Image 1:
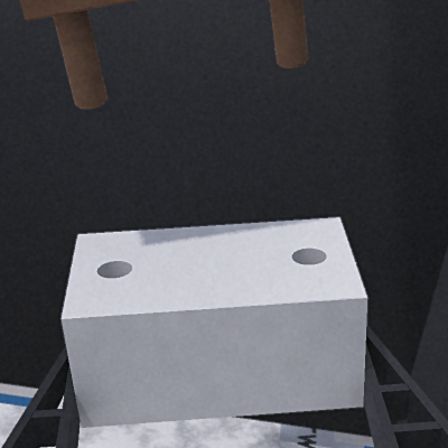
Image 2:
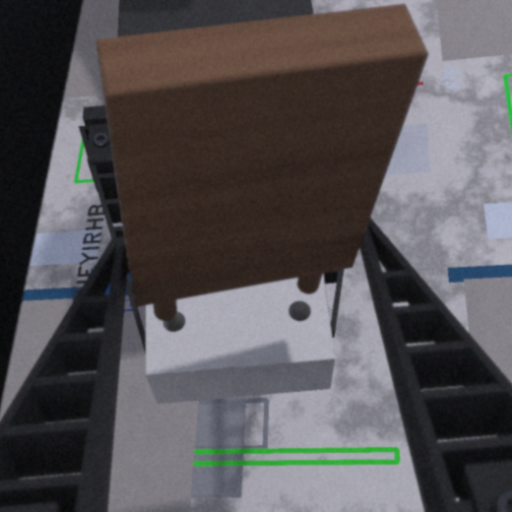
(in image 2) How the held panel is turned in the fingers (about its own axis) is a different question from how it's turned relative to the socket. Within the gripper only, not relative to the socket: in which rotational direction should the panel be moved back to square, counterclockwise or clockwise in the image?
Clockwise

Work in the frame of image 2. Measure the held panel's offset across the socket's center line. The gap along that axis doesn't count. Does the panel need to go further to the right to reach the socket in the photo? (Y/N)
N

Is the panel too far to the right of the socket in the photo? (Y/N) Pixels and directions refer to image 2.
Y

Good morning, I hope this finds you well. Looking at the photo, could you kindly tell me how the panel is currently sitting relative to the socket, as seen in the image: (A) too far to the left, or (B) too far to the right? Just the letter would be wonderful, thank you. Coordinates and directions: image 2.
B

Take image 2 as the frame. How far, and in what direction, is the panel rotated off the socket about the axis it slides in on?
9 degrees counterclockwise

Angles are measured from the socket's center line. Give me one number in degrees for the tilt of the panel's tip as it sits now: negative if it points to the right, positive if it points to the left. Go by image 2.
+5°

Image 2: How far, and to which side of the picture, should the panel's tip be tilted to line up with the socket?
5° to the right

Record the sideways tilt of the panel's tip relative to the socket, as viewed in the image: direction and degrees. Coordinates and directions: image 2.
Left, 5°

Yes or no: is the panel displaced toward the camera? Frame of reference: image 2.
Yes
